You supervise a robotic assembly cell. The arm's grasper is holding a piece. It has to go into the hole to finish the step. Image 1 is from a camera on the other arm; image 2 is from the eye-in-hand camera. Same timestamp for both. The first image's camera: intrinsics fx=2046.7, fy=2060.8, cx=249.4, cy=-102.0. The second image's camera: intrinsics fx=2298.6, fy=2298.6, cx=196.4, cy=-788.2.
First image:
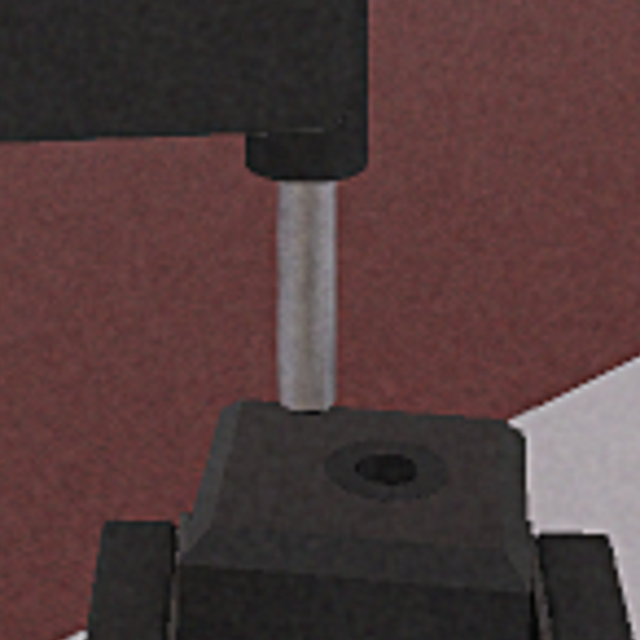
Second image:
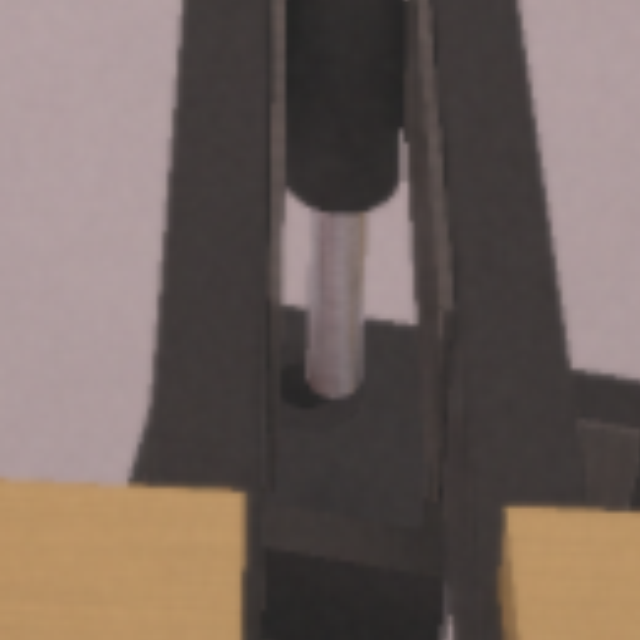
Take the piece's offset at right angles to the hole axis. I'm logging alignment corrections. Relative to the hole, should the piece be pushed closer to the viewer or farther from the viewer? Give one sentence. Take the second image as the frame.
It should be pushed farther from the viewer.
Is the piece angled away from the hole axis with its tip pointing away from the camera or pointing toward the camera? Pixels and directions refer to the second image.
away
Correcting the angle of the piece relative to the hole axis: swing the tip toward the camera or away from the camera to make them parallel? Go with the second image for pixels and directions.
toward
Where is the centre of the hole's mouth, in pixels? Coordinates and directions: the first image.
(387, 469)
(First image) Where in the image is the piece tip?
(307, 406)
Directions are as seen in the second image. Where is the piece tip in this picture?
(333, 382)
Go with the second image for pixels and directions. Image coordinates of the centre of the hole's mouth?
(304, 385)
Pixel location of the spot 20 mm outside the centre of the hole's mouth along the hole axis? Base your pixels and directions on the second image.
(314, 155)
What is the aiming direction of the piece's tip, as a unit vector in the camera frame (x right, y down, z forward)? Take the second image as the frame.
[-0.01, 0.96, 0.28]
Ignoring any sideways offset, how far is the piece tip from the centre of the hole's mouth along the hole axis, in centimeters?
0.57 cm
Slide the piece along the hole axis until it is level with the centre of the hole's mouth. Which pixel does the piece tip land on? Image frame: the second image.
(330, 449)
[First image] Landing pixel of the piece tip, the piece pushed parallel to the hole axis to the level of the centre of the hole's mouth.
(304, 481)
